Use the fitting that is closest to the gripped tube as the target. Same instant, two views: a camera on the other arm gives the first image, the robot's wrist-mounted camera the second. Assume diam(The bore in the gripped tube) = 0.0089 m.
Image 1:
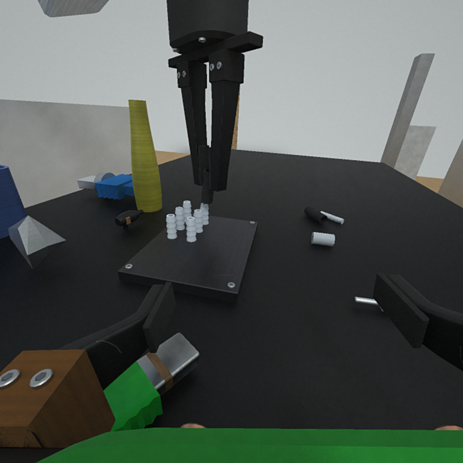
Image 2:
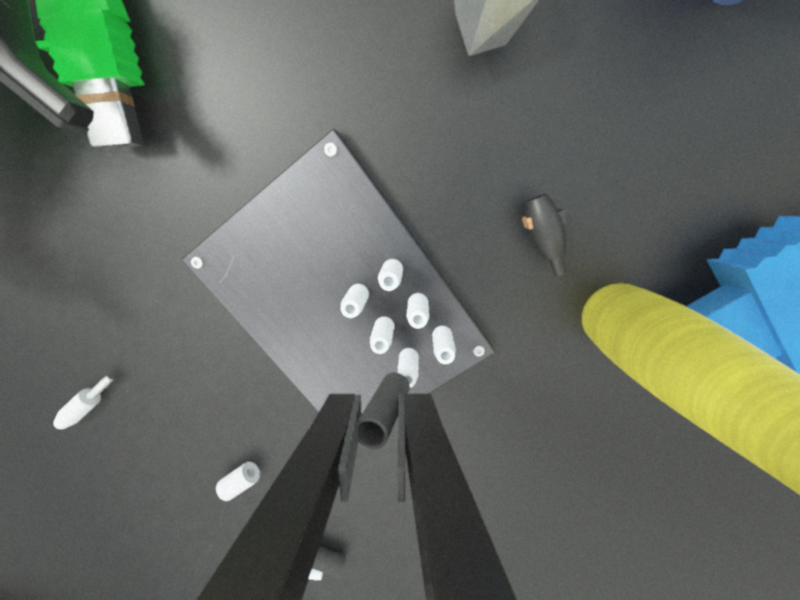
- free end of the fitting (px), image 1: [204, 204]
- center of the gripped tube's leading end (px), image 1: [206, 201]
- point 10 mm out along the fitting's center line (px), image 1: [204, 194]
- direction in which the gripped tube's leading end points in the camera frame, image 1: [-0.16, 0.80, 0.58]
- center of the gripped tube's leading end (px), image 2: [396, 384]
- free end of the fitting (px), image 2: [407, 380]
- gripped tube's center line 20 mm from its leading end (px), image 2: [381, 413]
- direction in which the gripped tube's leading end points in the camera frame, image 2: [0.24, -0.27, 0.93]
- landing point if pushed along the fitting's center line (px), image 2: [396, 379]
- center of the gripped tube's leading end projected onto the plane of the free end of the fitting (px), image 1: [206, 205]
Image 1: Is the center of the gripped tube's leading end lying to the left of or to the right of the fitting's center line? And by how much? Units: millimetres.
right, 2.4 mm
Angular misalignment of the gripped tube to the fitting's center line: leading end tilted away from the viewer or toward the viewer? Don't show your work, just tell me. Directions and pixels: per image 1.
away
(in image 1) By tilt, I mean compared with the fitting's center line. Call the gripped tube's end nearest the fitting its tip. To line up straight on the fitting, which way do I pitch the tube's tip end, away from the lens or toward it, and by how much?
Toward the lens, 10°
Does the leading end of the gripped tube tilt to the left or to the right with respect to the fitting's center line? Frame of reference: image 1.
left
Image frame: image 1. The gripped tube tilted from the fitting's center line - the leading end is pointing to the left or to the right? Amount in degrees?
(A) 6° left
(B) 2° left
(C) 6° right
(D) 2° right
A
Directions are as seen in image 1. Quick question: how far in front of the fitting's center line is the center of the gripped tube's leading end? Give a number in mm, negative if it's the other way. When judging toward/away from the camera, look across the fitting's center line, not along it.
3.5
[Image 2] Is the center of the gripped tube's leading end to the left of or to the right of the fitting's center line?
left
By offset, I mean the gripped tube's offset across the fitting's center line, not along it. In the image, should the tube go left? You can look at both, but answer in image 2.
No
